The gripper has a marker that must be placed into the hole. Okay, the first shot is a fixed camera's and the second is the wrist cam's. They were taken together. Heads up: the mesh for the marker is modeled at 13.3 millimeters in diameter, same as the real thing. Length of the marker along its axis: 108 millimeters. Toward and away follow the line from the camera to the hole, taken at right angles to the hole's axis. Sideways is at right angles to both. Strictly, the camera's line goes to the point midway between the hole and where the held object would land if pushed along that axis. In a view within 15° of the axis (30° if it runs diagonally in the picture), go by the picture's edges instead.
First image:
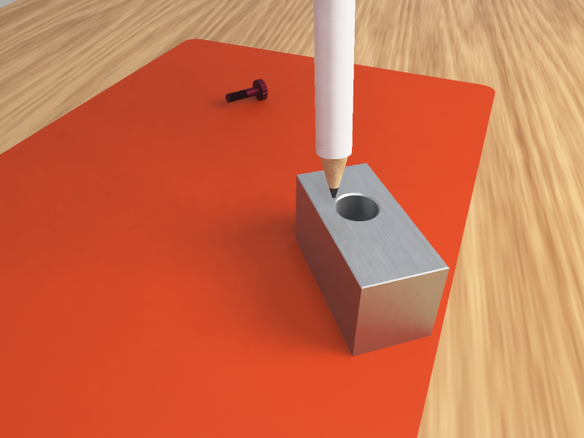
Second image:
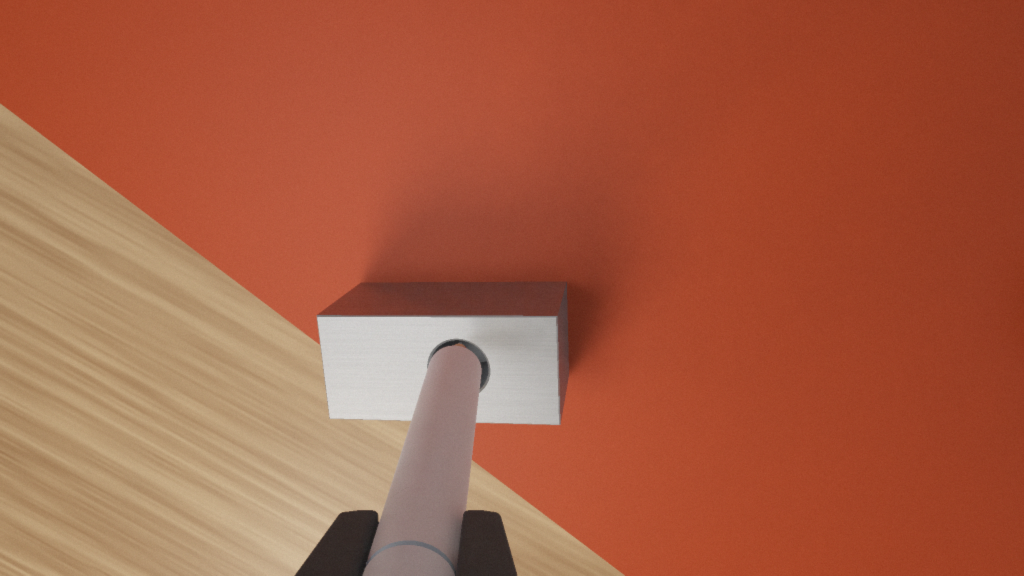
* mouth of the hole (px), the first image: (357,206)
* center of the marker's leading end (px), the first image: (333,197)
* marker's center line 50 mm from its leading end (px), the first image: (334,67)
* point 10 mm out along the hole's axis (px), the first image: (359,185)
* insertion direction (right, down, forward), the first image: [-0.01, 0.78, 0.63]
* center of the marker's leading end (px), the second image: (460,344)
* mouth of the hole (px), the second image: (458,369)
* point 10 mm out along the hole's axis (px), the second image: (450,383)
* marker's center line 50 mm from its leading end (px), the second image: (443,427)
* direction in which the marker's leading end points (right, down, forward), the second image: [0.00, -0.26, 0.97]
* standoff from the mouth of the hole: 5 mm
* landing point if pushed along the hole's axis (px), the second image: (464,338)
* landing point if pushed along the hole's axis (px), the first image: (333,207)
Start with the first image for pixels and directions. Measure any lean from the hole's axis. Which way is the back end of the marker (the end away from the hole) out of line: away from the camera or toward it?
Away from the camera
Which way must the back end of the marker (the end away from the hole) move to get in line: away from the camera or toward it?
Toward it
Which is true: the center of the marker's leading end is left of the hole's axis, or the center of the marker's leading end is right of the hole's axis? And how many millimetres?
left, 9 mm
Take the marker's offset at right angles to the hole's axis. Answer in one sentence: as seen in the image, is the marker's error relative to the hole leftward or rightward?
Its error is leftward.
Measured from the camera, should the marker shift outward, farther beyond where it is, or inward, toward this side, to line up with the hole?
Outward
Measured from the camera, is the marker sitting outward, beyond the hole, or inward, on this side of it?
Inward
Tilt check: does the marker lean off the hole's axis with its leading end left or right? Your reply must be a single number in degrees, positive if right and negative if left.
4
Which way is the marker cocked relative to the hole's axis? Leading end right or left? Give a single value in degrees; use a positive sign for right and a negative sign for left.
4
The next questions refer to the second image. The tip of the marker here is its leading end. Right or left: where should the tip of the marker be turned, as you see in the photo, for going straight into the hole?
right
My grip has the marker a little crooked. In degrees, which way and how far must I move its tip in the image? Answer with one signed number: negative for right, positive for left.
-7°
